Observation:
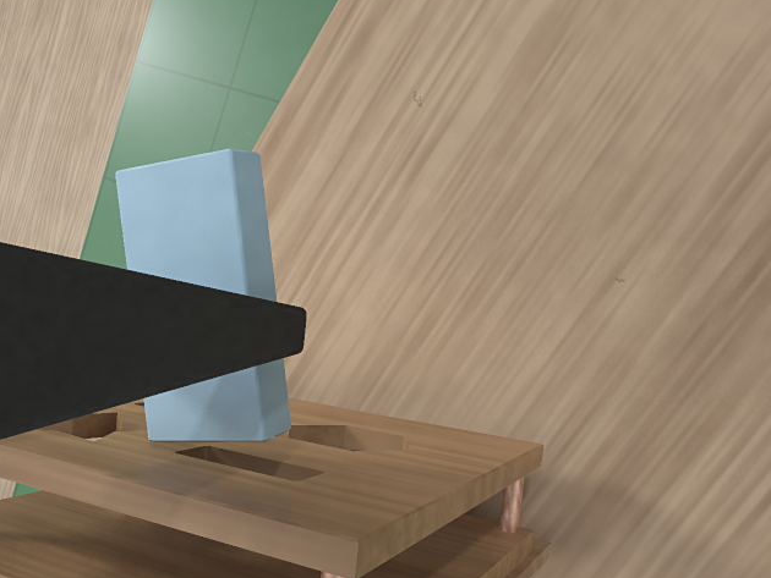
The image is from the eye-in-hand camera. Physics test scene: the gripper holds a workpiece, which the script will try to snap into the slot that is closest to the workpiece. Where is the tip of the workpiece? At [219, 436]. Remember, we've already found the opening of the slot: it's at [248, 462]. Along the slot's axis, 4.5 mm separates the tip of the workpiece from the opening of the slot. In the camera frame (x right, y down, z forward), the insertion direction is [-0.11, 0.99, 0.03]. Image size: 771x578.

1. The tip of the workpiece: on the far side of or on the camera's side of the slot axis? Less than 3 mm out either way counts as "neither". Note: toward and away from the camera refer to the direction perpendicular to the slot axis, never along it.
neither

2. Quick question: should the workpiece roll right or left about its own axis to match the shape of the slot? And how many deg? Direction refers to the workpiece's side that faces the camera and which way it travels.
1° left

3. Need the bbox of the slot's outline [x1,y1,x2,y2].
[171, 445, 326, 481]

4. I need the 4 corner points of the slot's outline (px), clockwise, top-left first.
[171, 452], [207, 445], [326, 472], [296, 481]

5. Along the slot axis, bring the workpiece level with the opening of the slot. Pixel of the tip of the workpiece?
[217, 458]

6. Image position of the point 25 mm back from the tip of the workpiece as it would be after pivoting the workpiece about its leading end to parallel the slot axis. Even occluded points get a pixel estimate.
[232, 309]
